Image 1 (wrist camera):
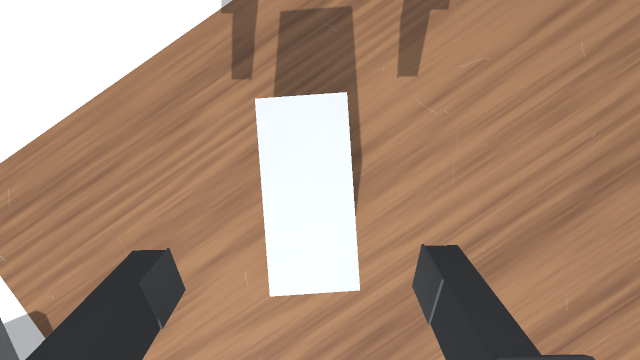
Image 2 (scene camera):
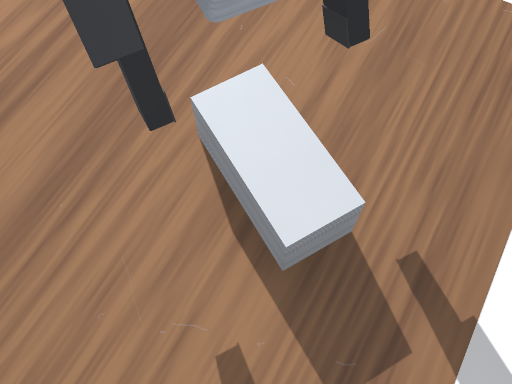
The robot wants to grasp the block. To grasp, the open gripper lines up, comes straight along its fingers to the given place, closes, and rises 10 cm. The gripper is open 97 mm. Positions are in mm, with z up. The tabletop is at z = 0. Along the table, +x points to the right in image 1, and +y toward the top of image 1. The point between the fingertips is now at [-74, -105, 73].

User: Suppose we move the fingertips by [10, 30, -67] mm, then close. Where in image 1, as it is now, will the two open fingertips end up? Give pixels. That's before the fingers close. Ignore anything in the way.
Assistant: [250, 187] and [391, 185]

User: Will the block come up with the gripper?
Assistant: Yes.

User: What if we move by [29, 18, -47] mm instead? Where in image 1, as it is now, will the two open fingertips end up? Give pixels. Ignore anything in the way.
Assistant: [272, 209] and [433, 206]

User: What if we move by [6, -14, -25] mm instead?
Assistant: [219, 276] and [407, 273]

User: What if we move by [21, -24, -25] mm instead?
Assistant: [248, 295] and [436, 292]

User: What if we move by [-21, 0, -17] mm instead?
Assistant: [155, 255] and [356, 251]

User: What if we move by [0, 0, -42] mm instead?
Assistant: [221, 240] and [387, 237]

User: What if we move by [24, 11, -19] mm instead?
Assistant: [250, 232] and [449, 229]

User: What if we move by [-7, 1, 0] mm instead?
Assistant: [162, 268] and [400, 264]

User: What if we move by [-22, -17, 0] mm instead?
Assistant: [126, 310] and [363, 306]
